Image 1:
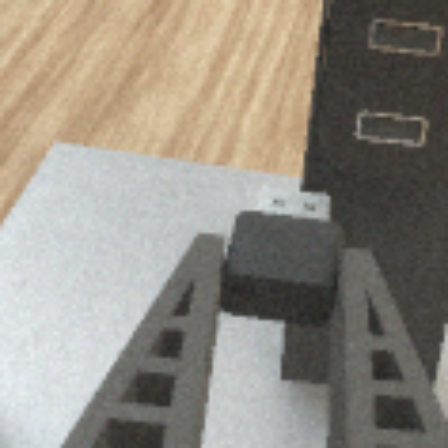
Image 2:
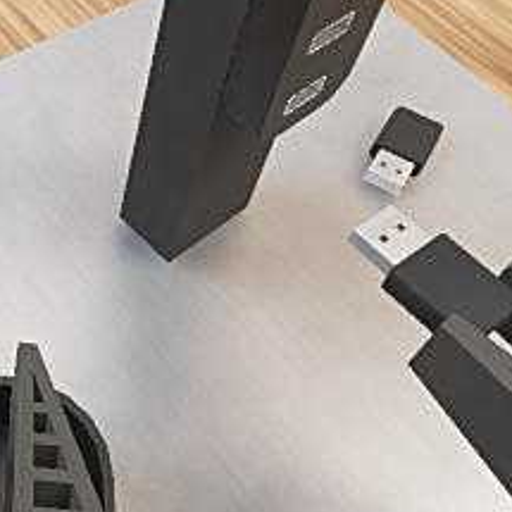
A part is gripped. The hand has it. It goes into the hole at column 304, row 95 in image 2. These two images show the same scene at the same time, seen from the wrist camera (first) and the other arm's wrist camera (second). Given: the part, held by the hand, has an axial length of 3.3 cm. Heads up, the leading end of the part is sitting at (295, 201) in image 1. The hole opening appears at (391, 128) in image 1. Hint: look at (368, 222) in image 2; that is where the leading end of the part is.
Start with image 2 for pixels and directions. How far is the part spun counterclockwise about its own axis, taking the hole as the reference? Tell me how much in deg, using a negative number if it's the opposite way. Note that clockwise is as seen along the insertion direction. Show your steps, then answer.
Across its tip, its midline runs from (349, 234) to (387, 209)
Matched to the hole, that would run from (349, 234) to (387, 209)
So it's rolled about 0°
Final answer: 0
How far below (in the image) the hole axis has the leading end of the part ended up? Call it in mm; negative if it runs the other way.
12.9
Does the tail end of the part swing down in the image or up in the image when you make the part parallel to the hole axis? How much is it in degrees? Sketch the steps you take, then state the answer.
Tip at (368, 222)
30 mm back along its center line: (480, 318)
If it were straight, that would be at (484, 316)
The difference has a component of 3.3 px down in the image
At about 5.17 px/mm, that's 3.3 / 5.17 = 0.6 mm
Its tail end leans asin(0.6 / 30) = 1° that way, so its tip points up in the image
Final answer: up, 1 degree
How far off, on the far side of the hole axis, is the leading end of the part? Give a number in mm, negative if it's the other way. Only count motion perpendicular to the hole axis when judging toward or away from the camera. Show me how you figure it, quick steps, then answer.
Image 2: tip at (368, 222), hole at (304, 95)
Image 1: tip at (295, 201), hole at (391, 128)
Let g be the gap along the axis, d the offset away from image 2's camera, and s the offset downward in image 2
s ≈ 12.9 mm
In image 2 it looks 28.0 mm out along the axis: 0.95 g + 0.32 d - 0.01 s = 28.0
In image 1 it looks 11.4 mm out along the axis: 0.43 g + 0.77 d + 0.47 s = 11.4
Solving: g = 33.6 mm, d = -11.8 mm
Final answer: -11.8
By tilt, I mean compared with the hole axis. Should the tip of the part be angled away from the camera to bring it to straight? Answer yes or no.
no
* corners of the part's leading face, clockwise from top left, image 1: (261, 185), (331, 194), (328, 217), (259, 208)
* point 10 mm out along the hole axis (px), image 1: (393, 151)
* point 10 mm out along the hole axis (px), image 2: (336, 120)
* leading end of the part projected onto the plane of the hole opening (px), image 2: (254, 128)
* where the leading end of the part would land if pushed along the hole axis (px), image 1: (300, 118)
